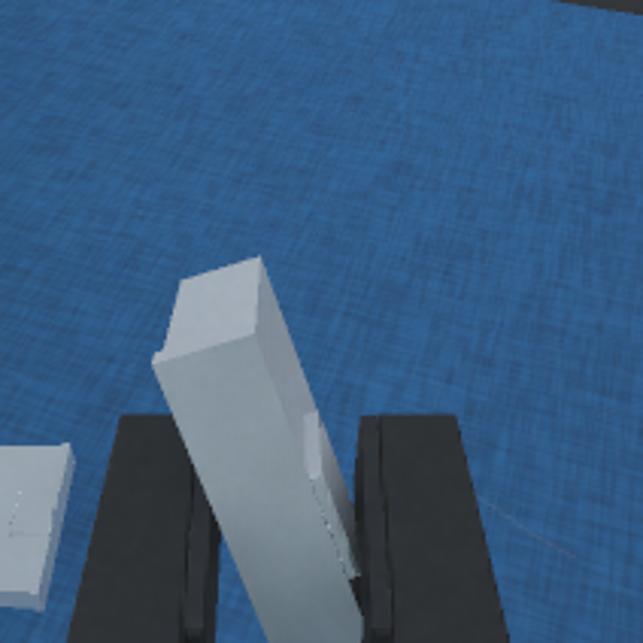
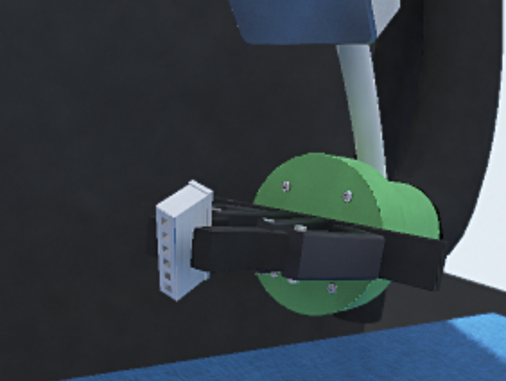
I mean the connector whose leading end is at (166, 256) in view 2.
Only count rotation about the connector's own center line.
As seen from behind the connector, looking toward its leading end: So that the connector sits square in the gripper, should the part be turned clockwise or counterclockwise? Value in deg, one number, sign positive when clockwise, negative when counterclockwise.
18

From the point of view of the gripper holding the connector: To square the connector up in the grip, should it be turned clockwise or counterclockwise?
clockwise

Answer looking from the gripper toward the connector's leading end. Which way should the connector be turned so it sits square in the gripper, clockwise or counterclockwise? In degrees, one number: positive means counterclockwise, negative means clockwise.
-18

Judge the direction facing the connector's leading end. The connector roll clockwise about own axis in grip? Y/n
yes
